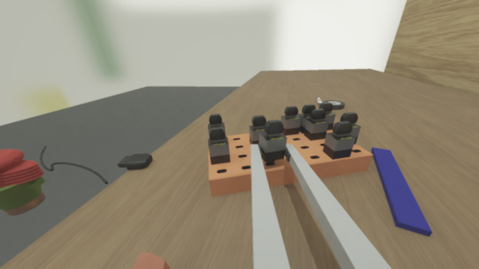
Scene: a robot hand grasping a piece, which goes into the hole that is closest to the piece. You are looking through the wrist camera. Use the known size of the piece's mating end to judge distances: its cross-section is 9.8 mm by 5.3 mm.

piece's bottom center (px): (270, 161)
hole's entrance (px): (270, 163)
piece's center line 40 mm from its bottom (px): (274, 124)
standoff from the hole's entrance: 3.2 mm
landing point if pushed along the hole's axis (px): (270, 163)
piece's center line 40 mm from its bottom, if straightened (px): (271, 124)
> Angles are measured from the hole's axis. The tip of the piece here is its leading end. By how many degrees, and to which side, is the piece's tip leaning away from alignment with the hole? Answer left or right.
3 degrees, left
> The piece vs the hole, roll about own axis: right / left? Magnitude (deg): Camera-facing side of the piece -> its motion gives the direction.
Hard to tell from this view: probably between 5 degrees left and 35 degrees right. A closer look or another angle would help.
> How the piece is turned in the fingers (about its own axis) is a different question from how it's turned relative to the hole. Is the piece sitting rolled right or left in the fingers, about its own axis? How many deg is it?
Hard to tell from this view: somewhere between 7 degrees right and 47 degrees right. A closer look or another angle would help.
